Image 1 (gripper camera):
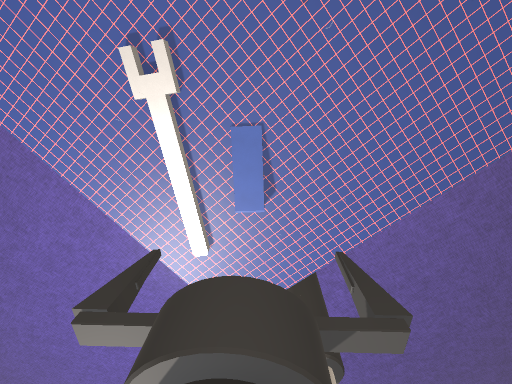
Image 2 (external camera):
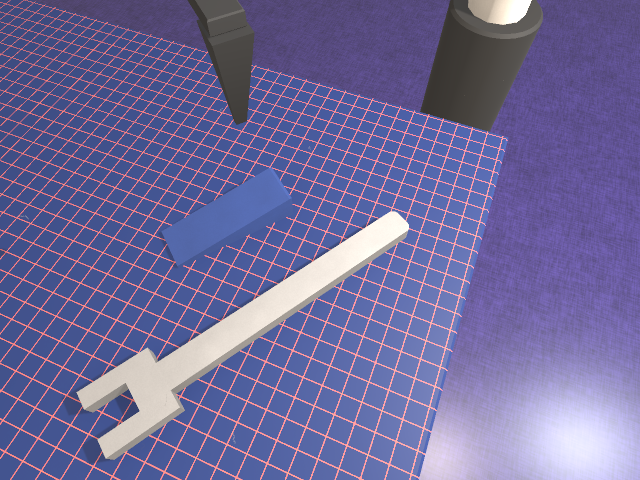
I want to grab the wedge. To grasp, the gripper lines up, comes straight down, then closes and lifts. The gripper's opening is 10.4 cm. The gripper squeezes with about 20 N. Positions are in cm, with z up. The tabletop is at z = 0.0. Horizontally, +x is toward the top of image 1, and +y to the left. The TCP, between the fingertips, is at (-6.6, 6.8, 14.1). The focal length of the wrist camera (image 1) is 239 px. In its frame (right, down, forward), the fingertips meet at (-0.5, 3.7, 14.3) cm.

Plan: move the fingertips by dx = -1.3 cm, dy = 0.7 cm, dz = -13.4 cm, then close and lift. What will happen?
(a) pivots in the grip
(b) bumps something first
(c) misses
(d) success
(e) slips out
d

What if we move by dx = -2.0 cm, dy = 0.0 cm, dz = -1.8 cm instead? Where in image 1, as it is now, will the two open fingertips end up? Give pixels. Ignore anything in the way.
(175, 260) and (324, 262)

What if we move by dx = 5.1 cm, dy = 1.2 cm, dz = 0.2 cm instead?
(122, 171) and (325, 171)

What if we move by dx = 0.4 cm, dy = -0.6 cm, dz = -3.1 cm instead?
(185, 221) and (332, 223)

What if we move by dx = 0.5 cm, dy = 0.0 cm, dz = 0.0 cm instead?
(159, 245) and (336, 247)
